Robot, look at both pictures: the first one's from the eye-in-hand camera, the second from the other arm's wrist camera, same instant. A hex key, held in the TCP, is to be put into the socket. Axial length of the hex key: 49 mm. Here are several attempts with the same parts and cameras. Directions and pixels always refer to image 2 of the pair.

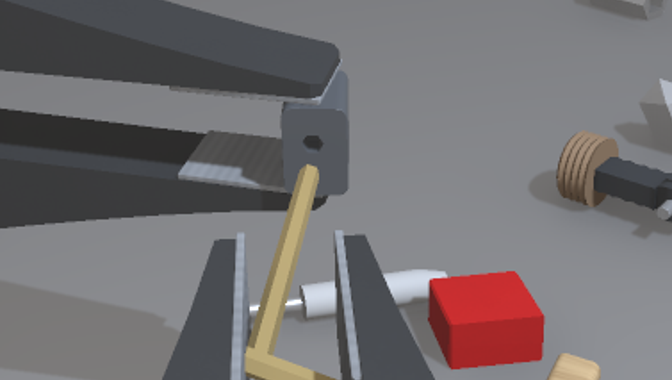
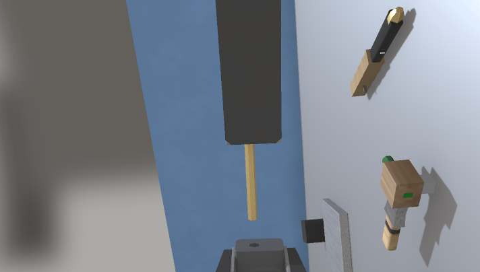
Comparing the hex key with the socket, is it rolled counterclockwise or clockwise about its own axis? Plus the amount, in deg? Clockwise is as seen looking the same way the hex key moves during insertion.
18 deg clockwise
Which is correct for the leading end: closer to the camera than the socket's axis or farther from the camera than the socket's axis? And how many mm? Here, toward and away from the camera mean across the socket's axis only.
0.0 mm
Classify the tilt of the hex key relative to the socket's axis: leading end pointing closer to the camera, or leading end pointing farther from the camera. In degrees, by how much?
6 deg farther
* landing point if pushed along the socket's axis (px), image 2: [253, 245]
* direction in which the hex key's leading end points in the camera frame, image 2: [0.05, 0.96, 0.26]
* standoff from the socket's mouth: 10.0 mm

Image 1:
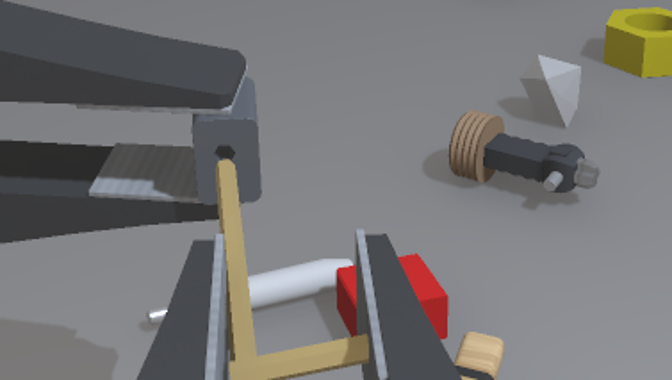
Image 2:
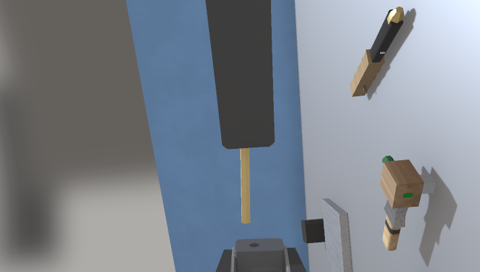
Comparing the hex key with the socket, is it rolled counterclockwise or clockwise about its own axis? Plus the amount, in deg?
8 deg counterclockwise
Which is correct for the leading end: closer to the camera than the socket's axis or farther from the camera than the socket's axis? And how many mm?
0.3 mm farther
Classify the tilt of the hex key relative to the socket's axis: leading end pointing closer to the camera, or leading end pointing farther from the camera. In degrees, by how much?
3 deg closer
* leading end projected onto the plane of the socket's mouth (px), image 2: [247, 245]
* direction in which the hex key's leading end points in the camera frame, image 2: [0.02, 0.99, 0.12]
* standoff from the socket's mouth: 8.6 mm
